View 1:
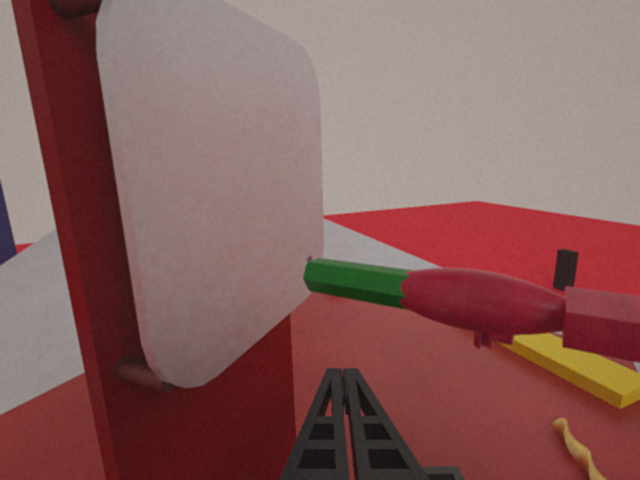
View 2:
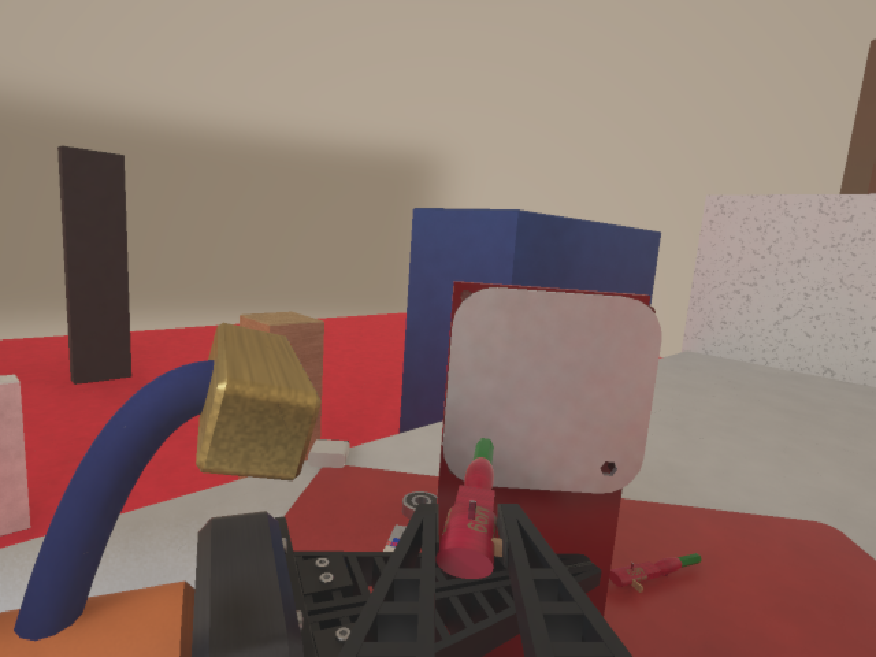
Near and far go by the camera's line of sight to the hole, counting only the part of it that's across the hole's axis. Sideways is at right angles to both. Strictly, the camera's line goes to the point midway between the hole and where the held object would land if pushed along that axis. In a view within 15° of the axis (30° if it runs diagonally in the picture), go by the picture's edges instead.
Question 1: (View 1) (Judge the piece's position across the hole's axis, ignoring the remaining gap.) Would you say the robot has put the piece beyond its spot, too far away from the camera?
No
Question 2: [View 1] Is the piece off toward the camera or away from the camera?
toward the camera
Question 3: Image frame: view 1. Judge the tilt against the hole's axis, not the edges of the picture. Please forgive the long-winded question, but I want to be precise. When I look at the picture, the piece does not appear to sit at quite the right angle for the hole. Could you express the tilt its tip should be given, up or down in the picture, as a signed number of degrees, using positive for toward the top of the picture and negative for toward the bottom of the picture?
-2°
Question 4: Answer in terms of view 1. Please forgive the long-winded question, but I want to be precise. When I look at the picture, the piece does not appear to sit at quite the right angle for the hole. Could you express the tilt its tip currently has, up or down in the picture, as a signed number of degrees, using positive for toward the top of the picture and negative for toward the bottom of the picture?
+2°
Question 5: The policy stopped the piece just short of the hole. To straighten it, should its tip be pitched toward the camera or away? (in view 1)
Its tip should be pitched toward the camera.
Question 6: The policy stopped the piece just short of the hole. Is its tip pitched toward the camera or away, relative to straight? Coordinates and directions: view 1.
Its tip is pitched away from the camera.
